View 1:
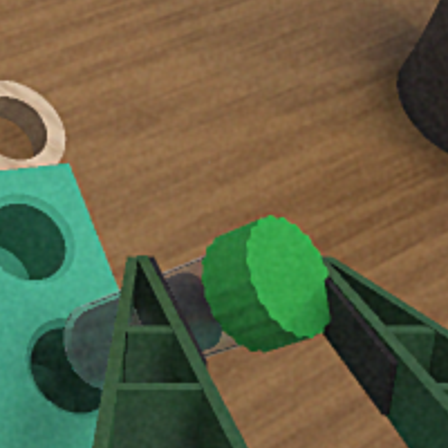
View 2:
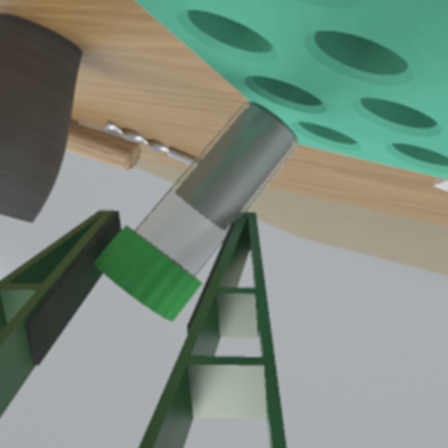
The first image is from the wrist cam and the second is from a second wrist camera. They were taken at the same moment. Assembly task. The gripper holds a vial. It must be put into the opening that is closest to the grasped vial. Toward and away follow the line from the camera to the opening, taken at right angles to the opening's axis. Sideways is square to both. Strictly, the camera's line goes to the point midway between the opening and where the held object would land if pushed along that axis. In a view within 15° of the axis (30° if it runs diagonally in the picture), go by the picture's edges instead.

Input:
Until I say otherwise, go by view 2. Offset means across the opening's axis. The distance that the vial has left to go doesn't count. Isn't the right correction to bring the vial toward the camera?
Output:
Yes
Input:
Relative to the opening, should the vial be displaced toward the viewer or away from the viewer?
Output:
Toward the viewer
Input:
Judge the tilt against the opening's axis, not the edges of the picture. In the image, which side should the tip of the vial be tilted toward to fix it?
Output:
Left
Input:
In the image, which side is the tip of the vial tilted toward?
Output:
Right
